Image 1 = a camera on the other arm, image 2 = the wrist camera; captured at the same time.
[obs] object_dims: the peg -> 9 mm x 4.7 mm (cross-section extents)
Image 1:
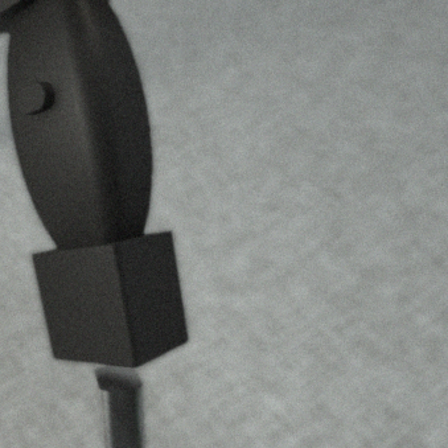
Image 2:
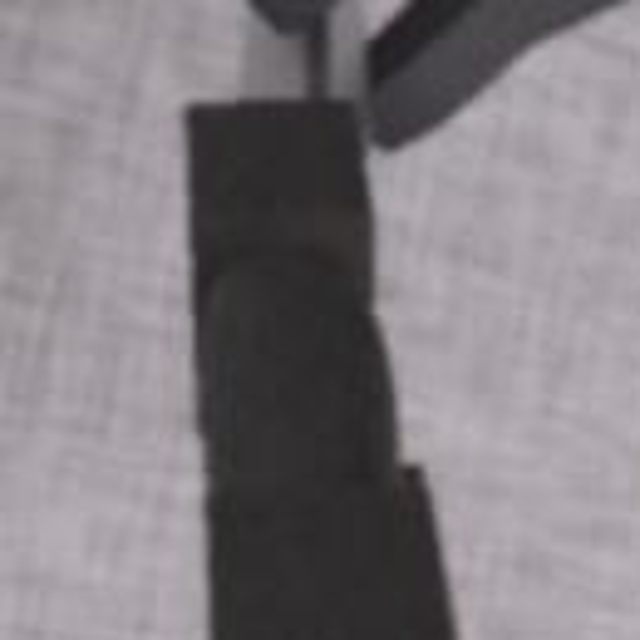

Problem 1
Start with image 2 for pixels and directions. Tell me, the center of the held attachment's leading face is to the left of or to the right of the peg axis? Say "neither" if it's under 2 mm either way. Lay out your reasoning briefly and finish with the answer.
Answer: Leading end at (270, 210), peg at (298, 178)
Gap along the axis ≈ 2.4 mm
Pushed straight on, it lands at (271, 192)
Its miss has a component of 26.3 px left
Scale that way ≈ 17.84 px/mm
Offset = 26.3 / 17.84 = 1.5 mm
Answer: neither
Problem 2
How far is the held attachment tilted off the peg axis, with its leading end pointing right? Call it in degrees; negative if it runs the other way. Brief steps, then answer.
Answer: Leading end at (270, 210)
30 mm back along its center line: (306, 549)
If it were straight, that would be at (254, 497)
The difference has a component of 54.1 px right
At about 22.99 px/mm, that's 54.1 / 22.99 = 2.4 mm
Its rear end leans asin(2.4 / 30) = 5° that way, so its leading end points left
Answer: -5
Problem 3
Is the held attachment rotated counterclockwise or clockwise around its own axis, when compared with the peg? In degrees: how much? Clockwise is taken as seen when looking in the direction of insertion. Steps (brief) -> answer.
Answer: Across its leading end, its midline runs from (186, 211) to (354, 208)
Matched to the peg, that would run from (203, 164) to (335, 254)
So it's rolled about 39° counterclockwise
Answer: 39 degrees counterclockwise
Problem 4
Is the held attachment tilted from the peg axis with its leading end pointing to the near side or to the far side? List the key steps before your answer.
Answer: Leading end at (270, 210)
30 mm back along its center line: (306, 549)
If it were straight, that would be at (254, 497)
The difference has a component of 51.9 px to the far side
At about 19.3 px/mm, that's 51.9 / 19.3 = 2.7 mm
Its rear end leans asin(2.7 / 30) = 5° that way, so its leading end points to the near side
Answer: near side
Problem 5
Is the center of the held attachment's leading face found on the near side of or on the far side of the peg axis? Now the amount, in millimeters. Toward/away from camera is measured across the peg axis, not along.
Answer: 0.9 mm to the far side
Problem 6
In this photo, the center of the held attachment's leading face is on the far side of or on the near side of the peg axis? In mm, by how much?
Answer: 0.9 mm to the far side
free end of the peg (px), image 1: (117, 376)
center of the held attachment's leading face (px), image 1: (120, 351)
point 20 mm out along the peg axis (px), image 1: (105, 191)
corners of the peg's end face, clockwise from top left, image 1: (92, 367), (131, 363), (146, 387), (100, 392)
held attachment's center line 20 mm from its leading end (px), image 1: (86, 170)
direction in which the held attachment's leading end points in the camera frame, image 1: [0.17, 0.96, 0.21]
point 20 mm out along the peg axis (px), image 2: (293, 345)
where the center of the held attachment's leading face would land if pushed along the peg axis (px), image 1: (121, 371)
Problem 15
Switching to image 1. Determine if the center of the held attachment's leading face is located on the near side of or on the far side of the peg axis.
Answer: far side
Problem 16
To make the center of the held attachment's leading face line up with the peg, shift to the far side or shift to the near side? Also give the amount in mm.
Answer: 1.7 mm to the near side
